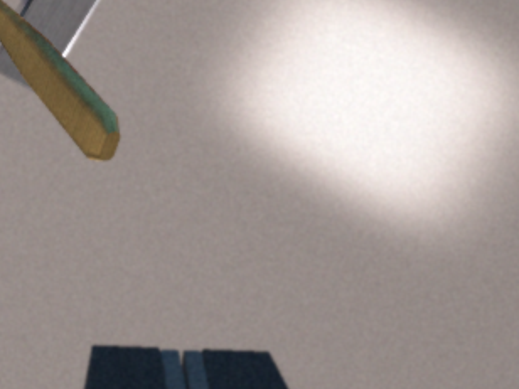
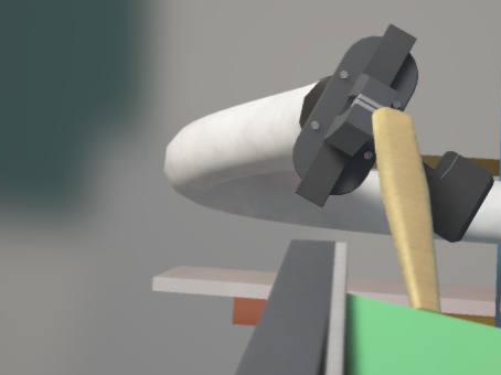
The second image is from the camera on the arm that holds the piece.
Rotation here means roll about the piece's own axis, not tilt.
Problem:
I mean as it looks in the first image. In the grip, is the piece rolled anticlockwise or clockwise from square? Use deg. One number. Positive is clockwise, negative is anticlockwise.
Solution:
-16
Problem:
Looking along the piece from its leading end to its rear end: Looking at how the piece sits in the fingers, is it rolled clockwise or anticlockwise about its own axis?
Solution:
anticlockwise
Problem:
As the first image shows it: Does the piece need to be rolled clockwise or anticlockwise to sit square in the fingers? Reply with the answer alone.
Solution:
clockwise
